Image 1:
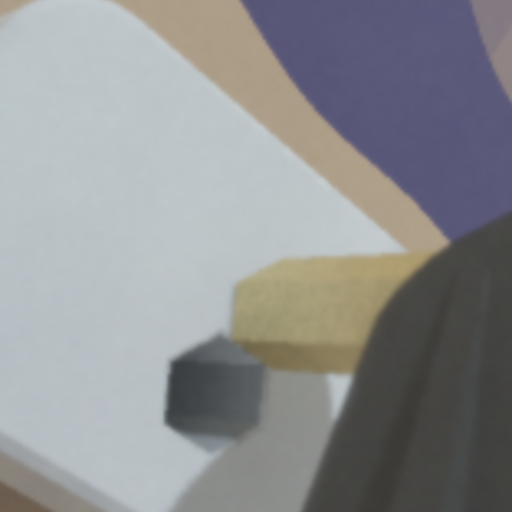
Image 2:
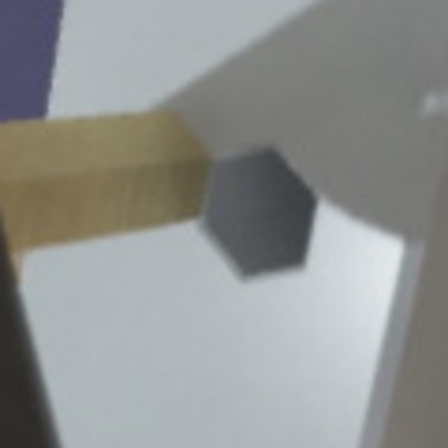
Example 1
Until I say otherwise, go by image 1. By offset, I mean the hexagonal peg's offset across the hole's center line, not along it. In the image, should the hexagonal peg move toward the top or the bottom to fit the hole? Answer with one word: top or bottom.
bottom
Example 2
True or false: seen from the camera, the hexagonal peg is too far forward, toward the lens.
False
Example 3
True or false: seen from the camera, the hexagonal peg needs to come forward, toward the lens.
True
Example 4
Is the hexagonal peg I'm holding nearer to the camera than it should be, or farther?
It's farther than it should be.
